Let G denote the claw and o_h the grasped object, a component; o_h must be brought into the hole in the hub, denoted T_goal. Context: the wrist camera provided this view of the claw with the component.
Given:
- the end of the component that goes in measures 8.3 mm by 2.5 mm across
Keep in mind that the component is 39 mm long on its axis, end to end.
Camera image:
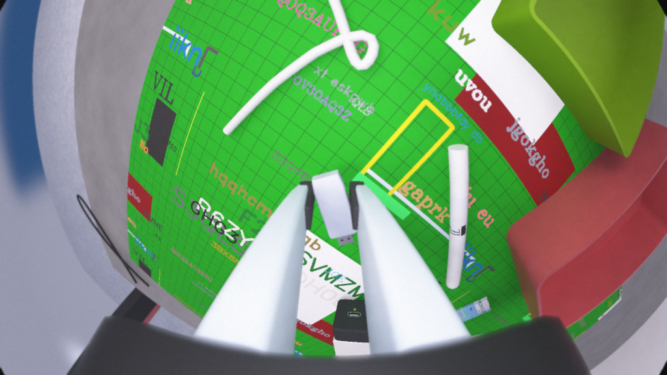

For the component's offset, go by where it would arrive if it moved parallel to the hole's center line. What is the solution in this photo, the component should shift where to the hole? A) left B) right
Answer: B

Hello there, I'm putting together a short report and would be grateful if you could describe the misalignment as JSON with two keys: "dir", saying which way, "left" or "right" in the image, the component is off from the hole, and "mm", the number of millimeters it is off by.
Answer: {"dir": "left", "mm": 2}

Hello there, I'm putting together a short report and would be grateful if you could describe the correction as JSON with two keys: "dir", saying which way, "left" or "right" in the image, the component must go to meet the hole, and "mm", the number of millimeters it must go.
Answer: {"dir": "right", "mm": 2}

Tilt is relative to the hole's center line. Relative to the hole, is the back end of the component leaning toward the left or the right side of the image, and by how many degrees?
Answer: Toward the left side, 11 degrees

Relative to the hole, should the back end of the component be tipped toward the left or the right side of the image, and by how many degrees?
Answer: Toward the right side, 11 degrees

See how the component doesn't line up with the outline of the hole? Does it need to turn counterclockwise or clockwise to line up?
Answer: clockwise

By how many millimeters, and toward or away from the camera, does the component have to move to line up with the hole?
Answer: 4 mm away from the camera.

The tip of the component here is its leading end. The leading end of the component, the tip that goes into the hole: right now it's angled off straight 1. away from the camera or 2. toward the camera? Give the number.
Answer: 2
